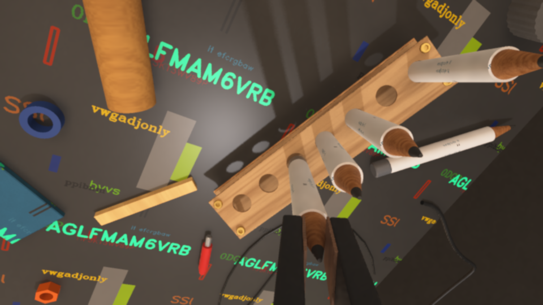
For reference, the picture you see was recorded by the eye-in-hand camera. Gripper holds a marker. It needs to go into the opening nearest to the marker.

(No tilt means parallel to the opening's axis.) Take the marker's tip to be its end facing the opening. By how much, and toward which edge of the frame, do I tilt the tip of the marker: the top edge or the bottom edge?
2° toward the top edge
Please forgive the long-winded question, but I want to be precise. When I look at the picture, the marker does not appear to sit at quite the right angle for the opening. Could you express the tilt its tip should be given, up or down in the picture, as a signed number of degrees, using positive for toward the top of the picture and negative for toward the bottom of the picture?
+2°
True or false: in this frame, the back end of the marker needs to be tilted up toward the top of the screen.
False
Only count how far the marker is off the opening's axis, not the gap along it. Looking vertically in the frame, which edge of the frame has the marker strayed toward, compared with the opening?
The bottom edge
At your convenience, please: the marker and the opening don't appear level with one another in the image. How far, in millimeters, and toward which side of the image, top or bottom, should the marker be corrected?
Toward the top, 1 mm
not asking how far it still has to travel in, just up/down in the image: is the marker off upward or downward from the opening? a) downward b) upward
a
